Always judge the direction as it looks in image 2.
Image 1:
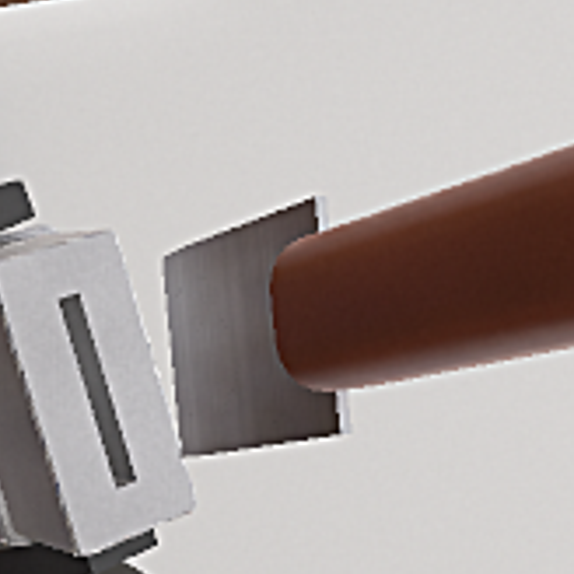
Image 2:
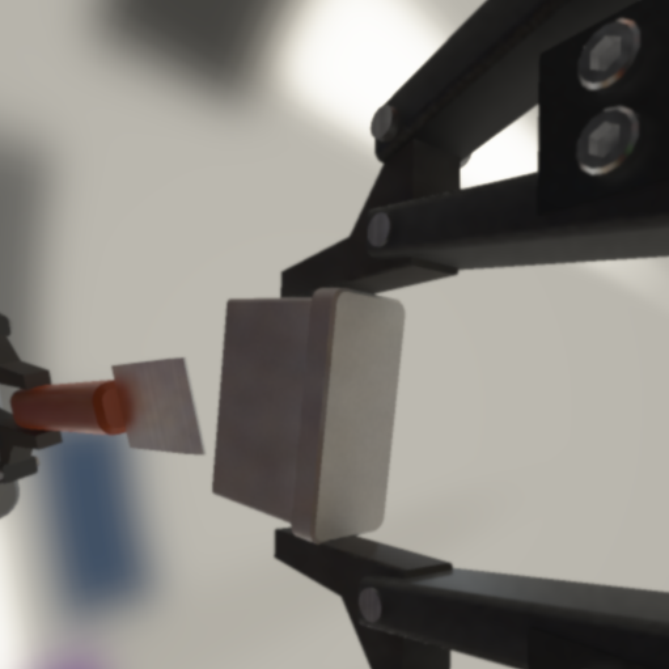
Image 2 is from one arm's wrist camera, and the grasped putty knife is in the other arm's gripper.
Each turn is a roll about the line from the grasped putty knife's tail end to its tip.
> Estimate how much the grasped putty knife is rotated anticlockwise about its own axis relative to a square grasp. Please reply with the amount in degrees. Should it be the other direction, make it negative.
0
